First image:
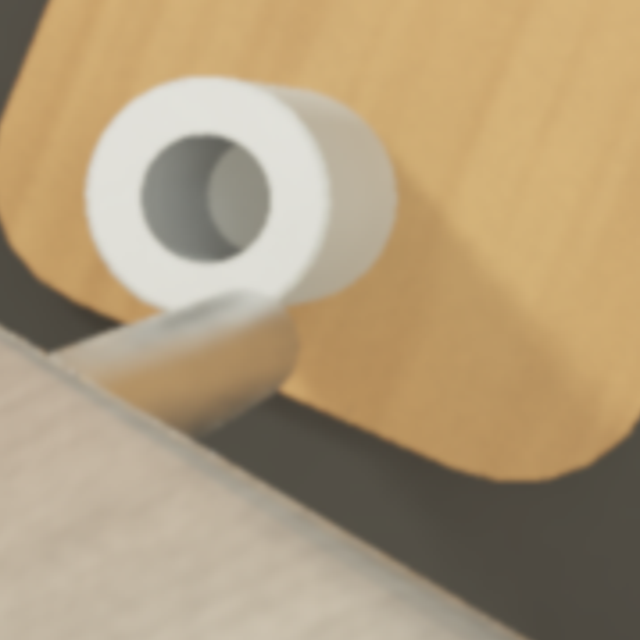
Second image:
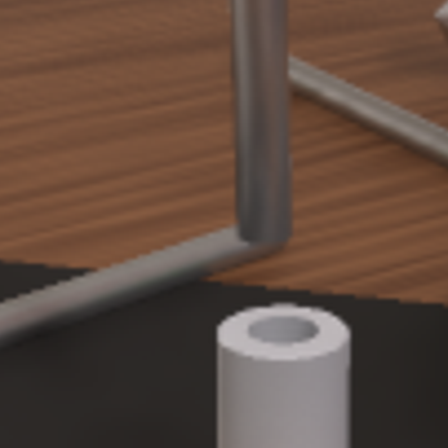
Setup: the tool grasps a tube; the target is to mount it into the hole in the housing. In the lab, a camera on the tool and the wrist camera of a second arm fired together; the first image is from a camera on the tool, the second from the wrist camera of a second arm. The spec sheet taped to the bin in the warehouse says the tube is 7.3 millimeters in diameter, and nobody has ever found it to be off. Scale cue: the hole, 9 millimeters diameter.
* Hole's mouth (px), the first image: (205, 198)
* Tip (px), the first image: (242, 344)
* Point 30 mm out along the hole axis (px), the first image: (102, 202)
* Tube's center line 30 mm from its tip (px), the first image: (160, 384)
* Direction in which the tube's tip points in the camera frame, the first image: [0.35, 0.04, 0.93]
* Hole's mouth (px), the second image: (283, 329)
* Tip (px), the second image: (265, 234)
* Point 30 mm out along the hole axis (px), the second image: (285, 99)
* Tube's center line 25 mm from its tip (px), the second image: (259, 45)
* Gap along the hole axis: 0.89 cm
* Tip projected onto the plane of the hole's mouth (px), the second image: (264, 299)
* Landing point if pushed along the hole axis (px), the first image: (267, 337)
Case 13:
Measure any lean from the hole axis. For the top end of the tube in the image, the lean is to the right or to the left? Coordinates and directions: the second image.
left
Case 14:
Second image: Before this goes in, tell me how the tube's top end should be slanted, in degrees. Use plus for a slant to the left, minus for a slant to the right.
-2°
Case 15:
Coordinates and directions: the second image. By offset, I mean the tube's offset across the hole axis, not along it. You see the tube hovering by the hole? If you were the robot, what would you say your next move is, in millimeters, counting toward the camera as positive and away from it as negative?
+9.9 mm
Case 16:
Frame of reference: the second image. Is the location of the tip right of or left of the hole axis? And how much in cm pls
Left, 0.24 cm
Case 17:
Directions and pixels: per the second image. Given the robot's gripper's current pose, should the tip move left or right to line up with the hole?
Right
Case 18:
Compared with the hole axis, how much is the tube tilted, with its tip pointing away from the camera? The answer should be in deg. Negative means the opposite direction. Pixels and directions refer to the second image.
-2
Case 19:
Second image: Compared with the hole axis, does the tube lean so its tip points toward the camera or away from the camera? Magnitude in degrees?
Toward, 2 degrees
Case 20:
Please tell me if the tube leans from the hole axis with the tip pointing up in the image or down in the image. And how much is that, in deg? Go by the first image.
Up, 1 degree
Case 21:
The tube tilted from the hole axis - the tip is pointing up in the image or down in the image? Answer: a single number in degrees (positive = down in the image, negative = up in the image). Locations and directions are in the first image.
-1
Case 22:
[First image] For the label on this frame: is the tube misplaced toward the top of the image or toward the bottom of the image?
Bottom
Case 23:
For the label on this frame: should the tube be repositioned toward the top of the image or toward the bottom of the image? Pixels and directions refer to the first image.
Top
